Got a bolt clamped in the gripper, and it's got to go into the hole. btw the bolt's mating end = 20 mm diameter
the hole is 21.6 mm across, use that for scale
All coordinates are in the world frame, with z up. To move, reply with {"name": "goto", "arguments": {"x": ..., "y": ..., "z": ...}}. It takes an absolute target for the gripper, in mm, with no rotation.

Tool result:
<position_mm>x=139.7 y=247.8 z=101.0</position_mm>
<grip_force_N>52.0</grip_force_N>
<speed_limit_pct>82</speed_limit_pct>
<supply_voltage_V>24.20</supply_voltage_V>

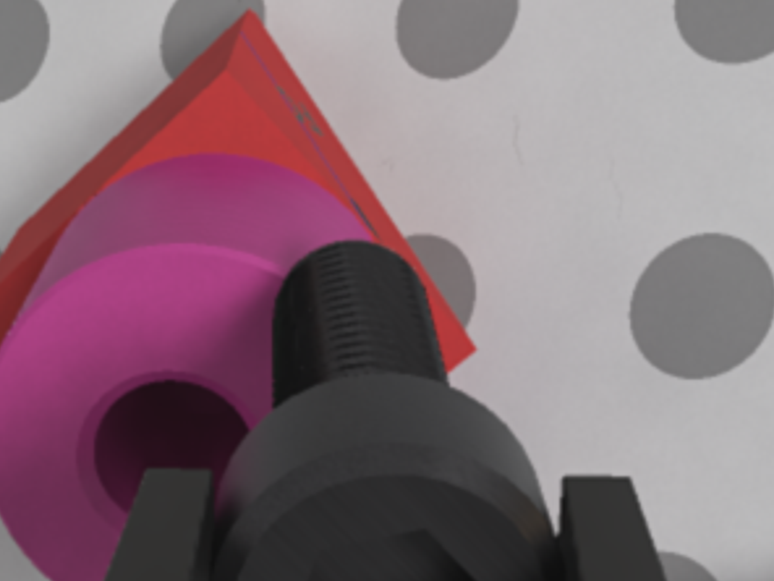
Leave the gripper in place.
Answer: {"name": "goto", "arguments": {"x": 139.7, "y": 247.8, "z": 101.0}}
